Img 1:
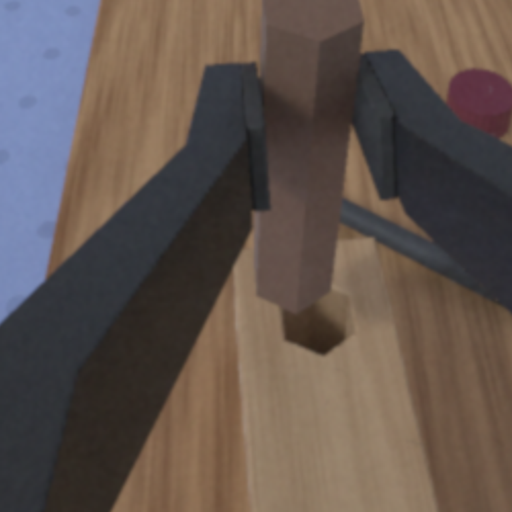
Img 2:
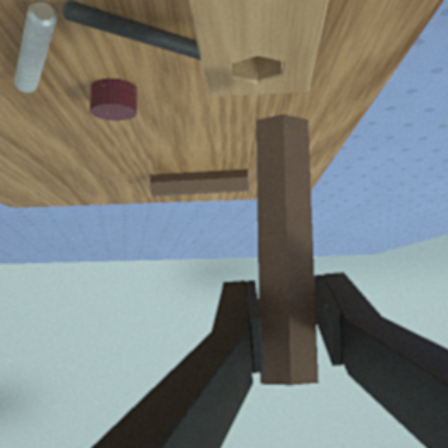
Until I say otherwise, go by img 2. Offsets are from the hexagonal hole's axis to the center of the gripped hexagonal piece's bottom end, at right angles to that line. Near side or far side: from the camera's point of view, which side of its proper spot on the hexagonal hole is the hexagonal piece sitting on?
Near side
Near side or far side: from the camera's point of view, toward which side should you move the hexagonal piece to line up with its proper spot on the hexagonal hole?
Far side
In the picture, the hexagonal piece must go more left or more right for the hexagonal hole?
More left
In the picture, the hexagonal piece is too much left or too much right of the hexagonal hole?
Too much right
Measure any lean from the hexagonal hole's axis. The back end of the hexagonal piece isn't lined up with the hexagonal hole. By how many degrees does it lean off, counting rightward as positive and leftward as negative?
-2°
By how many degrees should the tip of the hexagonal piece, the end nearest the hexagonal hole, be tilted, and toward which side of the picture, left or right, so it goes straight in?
2° to the left
